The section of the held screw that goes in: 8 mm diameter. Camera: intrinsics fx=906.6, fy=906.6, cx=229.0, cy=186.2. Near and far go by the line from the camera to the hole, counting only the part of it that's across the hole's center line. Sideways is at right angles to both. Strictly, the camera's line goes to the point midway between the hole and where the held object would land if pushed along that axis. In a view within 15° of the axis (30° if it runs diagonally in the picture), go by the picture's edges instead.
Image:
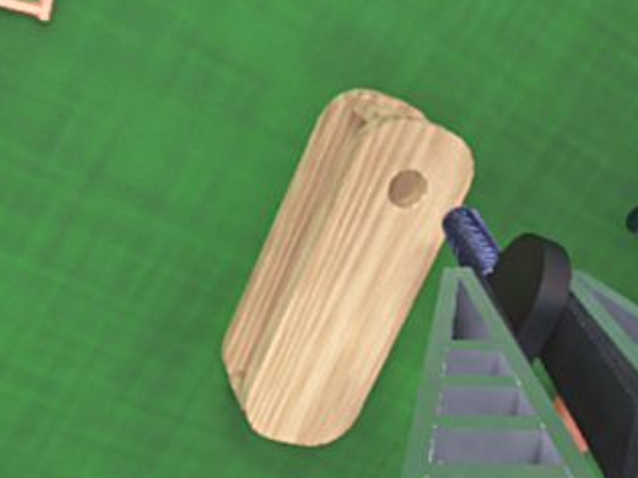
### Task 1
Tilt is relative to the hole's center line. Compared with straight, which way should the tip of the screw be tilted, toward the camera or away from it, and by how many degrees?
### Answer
Toward the camera, 12°

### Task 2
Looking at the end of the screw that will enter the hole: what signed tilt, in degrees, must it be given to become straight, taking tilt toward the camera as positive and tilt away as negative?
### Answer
12°

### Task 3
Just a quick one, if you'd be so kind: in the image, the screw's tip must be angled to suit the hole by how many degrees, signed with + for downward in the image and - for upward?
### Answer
+9°

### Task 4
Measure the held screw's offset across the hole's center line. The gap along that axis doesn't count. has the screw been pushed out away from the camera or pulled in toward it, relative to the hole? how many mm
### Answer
pushed out away from the camera, 4.0 mm

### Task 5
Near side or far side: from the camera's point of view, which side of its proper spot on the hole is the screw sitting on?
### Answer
Far side

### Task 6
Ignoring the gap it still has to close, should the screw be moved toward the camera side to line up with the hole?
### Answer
Yes
